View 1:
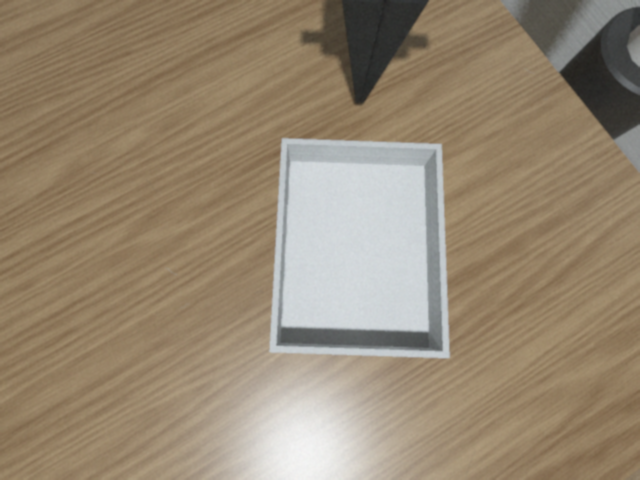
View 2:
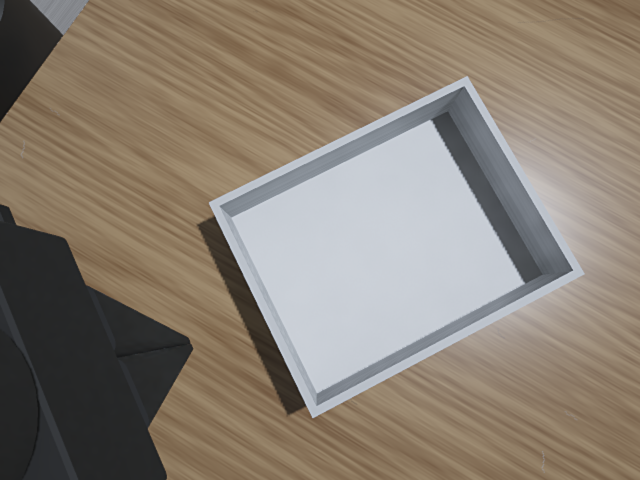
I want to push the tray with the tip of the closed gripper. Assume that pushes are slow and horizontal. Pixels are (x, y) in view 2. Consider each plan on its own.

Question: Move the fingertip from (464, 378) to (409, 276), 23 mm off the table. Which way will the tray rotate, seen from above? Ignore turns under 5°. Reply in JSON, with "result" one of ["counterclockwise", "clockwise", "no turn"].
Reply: {"result": "no turn"}

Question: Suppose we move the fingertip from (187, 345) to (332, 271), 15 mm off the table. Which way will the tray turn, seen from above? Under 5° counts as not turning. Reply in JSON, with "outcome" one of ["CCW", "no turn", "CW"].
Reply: {"outcome": "no turn"}

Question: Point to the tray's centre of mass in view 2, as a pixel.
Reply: (387, 244)

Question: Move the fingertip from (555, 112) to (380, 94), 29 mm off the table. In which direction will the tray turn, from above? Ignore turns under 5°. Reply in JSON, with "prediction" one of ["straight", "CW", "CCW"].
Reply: {"prediction": "CCW"}

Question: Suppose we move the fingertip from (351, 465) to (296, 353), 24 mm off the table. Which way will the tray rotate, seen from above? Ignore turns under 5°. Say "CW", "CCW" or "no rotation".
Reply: CW

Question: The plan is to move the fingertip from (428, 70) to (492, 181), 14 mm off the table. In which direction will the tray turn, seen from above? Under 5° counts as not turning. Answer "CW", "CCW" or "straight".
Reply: CW

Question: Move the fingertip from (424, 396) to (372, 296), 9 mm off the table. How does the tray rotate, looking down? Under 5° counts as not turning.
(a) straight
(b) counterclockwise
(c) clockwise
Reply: c

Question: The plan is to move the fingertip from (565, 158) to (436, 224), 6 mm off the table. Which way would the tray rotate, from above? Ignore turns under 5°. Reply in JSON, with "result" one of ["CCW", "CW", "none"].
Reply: {"result": "none"}

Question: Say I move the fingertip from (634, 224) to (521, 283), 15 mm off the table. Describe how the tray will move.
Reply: It slides, and turns clockwise by about 10° (seen from above).

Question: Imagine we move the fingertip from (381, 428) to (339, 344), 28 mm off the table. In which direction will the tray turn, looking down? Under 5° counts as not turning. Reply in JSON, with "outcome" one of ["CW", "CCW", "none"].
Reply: {"outcome": "CW"}

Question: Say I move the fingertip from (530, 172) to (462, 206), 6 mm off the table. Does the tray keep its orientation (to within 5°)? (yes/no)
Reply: yes

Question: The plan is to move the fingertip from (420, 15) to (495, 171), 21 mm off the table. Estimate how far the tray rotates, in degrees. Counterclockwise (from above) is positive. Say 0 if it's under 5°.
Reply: -25
